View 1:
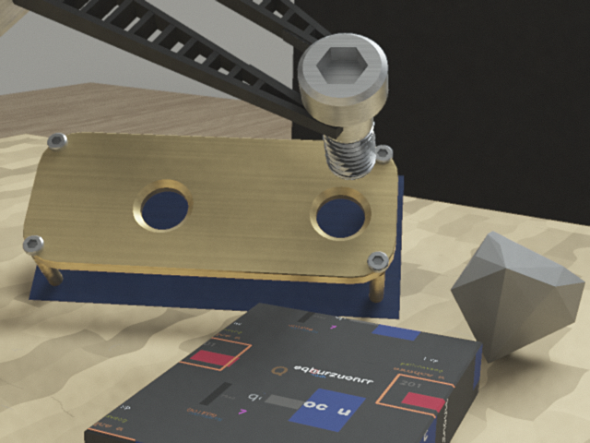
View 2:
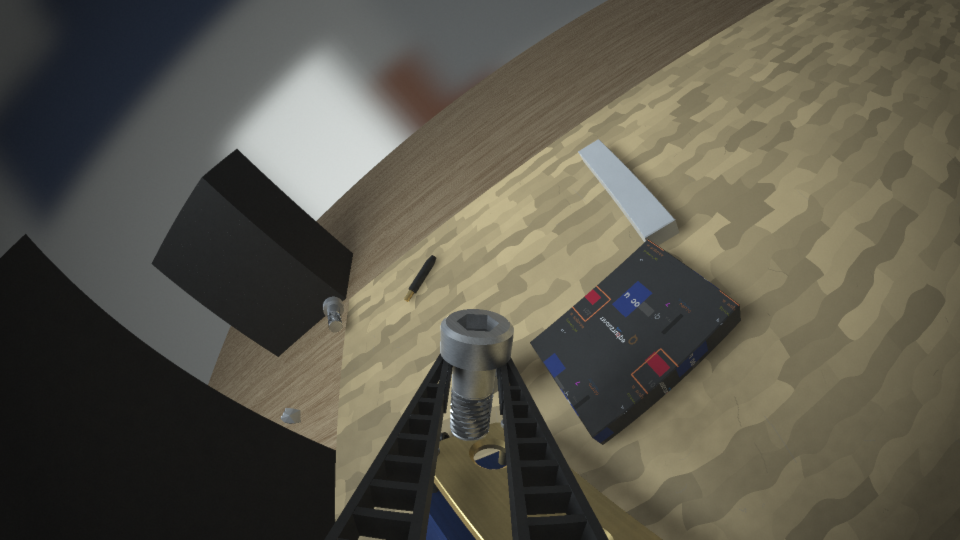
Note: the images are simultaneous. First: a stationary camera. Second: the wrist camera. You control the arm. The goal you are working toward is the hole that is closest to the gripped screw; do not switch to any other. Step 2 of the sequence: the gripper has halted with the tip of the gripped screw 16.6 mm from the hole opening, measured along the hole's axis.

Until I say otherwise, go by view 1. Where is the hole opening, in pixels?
(340, 213)

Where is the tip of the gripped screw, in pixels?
(351, 159)

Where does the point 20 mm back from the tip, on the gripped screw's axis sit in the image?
(347, 124)

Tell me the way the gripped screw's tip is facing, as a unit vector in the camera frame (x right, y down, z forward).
[0.10, 0.48, 0.87]

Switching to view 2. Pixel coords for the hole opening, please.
(492, 453)

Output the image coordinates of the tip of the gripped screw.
(469, 428)

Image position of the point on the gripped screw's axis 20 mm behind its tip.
(472, 390)

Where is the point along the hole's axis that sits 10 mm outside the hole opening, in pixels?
(494, 436)

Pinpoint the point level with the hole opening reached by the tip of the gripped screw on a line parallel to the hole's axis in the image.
(468, 457)

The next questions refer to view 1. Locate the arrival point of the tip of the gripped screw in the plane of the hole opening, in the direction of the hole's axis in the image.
(351, 186)

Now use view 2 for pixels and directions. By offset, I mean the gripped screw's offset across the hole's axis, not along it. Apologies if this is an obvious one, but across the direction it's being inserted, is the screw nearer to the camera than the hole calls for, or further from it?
nearer

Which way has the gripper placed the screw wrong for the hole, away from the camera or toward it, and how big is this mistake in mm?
Toward the camera, 3.5 mm.

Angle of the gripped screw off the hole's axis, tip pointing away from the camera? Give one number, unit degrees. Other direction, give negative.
+2.4

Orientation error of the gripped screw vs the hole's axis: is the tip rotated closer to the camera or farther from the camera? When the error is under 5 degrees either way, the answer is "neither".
neither

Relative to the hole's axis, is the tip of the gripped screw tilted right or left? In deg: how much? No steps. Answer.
1.4 degrees left

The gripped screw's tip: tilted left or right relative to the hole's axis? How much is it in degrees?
1.4 degrees left

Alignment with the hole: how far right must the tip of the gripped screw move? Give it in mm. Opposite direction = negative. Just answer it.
+10.3

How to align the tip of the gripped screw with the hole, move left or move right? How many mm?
10.3 mm right

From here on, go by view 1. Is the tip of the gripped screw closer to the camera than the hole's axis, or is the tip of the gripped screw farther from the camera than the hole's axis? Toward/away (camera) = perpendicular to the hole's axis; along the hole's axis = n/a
farther

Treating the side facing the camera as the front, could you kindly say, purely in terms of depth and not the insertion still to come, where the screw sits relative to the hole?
Behind it
